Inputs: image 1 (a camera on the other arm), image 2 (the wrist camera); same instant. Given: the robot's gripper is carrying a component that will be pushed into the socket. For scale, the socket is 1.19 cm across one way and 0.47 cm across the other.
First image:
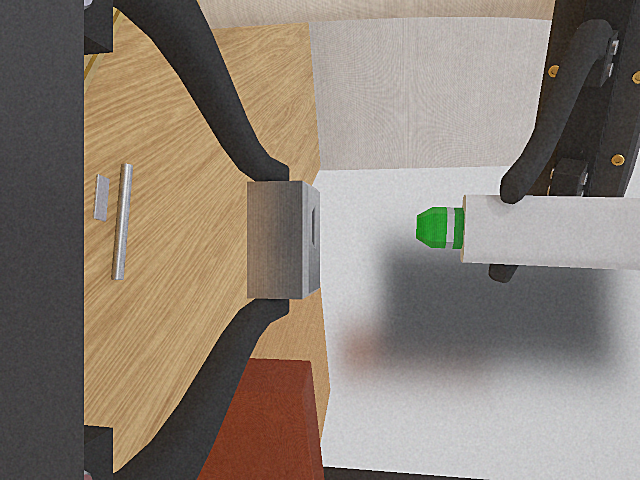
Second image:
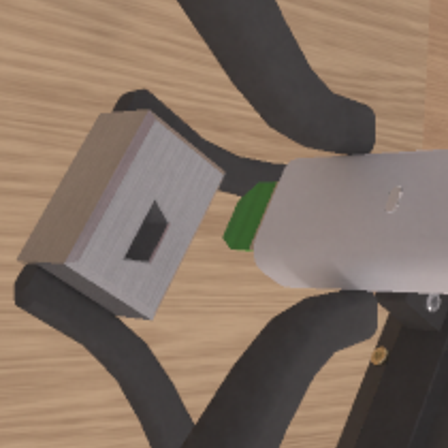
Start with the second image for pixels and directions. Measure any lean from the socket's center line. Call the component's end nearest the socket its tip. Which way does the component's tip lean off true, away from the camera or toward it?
Toward
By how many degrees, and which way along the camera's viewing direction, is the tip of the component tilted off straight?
2° toward the camera
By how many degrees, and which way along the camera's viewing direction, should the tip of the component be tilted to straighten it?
2° away from the camera
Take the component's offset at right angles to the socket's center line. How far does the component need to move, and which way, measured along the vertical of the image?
3 mm toward the bottom
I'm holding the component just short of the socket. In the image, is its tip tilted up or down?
Down
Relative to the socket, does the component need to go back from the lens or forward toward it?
Back from the lens, 5 mm.
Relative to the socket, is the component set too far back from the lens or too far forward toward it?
Too far forward toward the lens, 5 mm.
